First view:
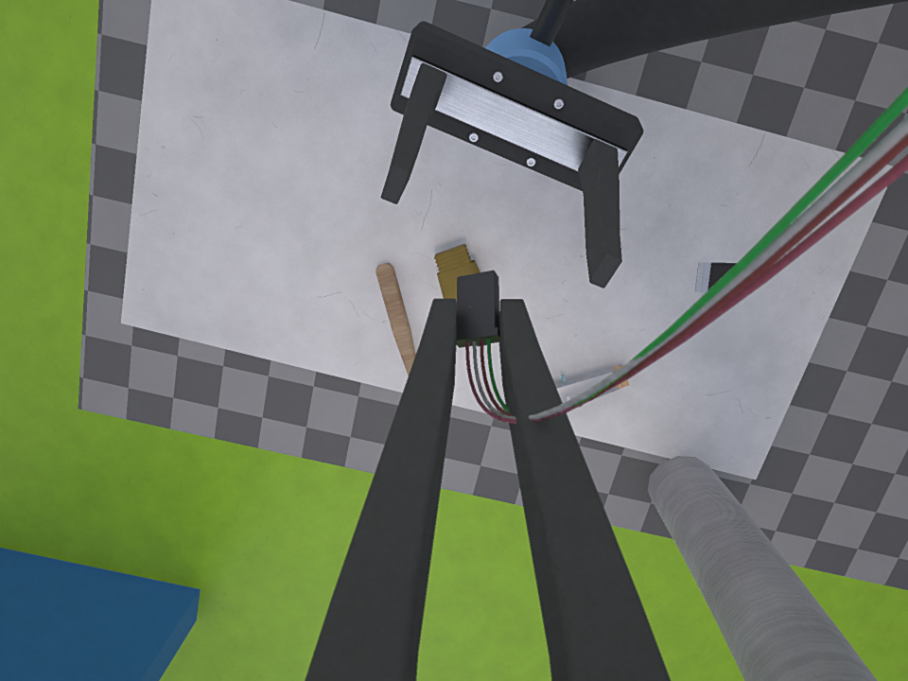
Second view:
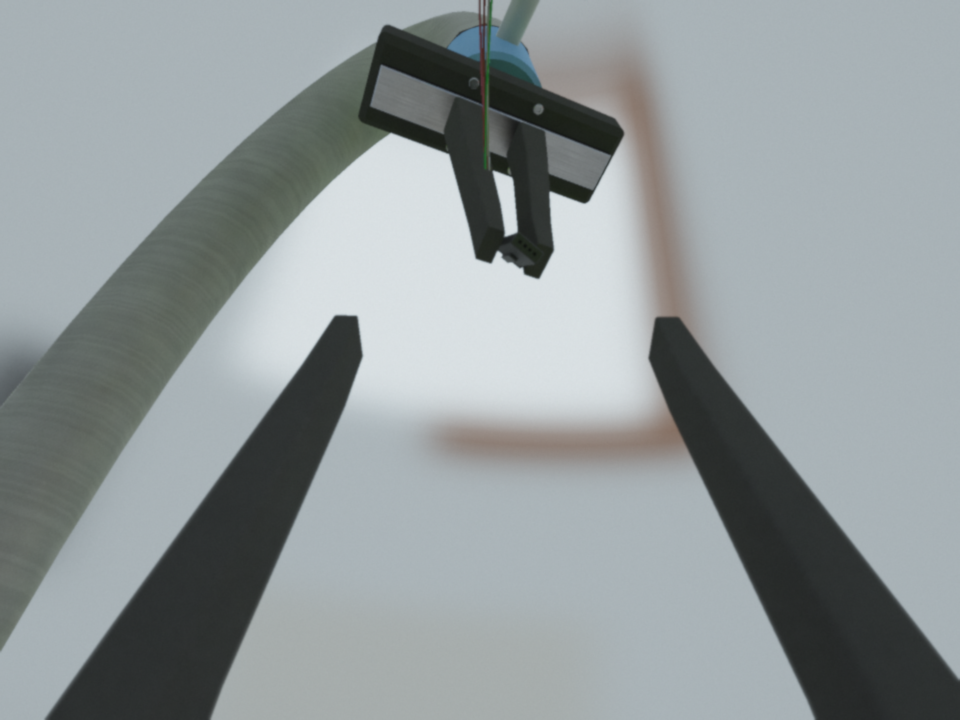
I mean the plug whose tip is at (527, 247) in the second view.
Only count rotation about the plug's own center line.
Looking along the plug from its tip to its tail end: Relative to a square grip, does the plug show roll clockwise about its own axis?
yes
